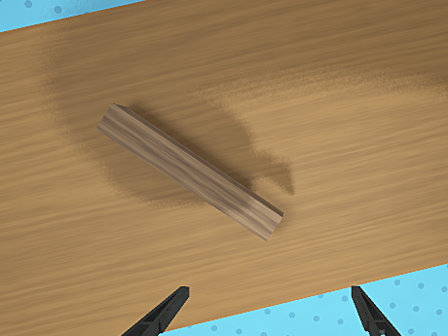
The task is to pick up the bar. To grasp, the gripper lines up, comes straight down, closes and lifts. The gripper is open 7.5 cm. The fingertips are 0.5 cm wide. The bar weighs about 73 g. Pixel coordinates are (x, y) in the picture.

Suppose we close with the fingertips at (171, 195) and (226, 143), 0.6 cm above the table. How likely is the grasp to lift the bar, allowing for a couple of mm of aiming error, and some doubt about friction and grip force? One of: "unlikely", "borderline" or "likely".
likely
